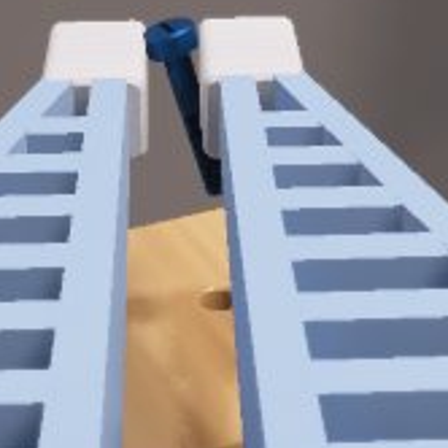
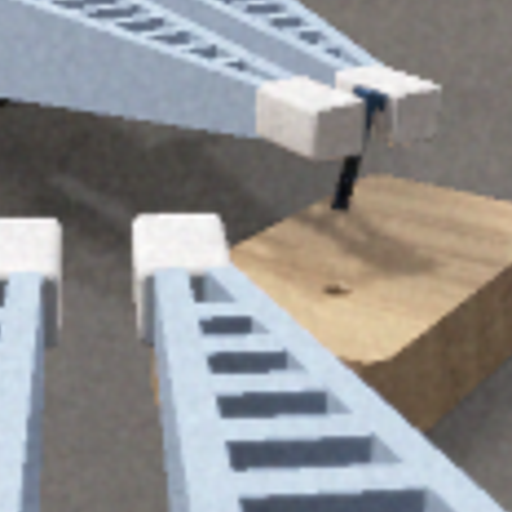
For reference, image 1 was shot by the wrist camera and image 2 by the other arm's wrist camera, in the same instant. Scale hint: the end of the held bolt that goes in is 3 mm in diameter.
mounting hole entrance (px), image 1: (220, 298)
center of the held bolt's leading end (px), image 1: (219, 190)
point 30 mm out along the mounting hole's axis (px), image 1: (216, 49)
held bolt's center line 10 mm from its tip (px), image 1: (192, 108)
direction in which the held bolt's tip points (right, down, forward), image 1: [0.28, 0.90, 0.34]
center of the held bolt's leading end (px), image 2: (339, 209)
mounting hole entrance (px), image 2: (337, 289)
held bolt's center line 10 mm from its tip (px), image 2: (355, 148)
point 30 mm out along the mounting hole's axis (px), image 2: (343, 108)
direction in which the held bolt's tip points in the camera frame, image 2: [-0.23, 0.94, 0.25]
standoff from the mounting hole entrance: 13.6 mm
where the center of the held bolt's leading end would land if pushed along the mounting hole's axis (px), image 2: (336, 289)
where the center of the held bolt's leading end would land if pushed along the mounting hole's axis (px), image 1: (220, 298)
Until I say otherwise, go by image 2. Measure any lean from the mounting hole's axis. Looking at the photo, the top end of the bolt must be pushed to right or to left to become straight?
left
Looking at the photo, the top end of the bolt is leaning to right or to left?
right
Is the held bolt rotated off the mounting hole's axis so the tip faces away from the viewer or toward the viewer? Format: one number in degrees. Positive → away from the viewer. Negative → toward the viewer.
-8
